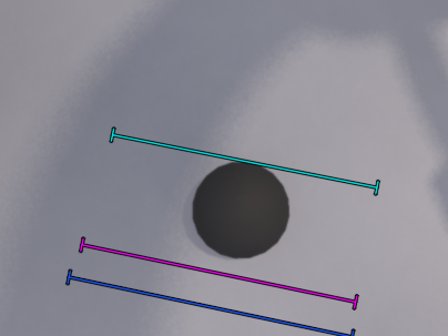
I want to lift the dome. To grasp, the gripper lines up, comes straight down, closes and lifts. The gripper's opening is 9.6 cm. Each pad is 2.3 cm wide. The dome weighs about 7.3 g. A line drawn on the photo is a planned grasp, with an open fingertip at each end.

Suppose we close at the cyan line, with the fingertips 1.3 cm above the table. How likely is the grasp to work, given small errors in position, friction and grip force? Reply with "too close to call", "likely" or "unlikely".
unlikely
